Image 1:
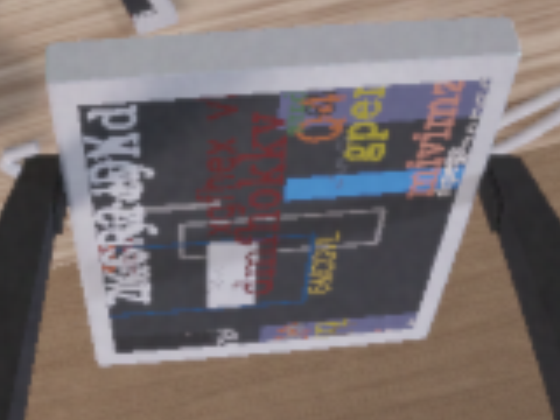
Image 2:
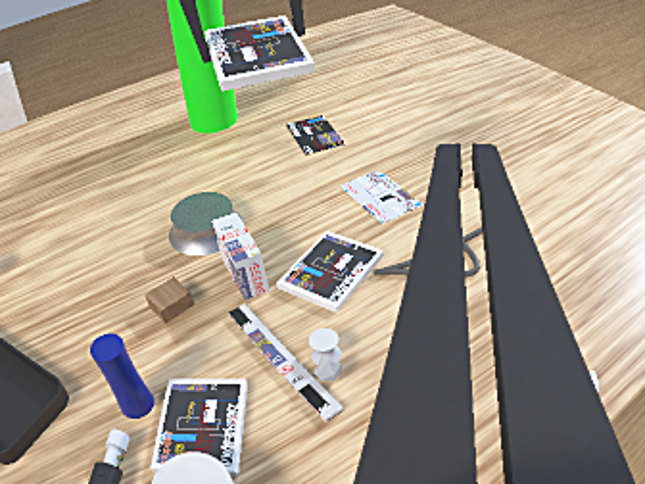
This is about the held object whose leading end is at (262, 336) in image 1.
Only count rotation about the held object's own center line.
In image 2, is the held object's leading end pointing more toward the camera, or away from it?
toward
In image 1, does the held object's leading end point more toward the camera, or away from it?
away
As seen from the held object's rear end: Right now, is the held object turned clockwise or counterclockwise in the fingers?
counterclockwise
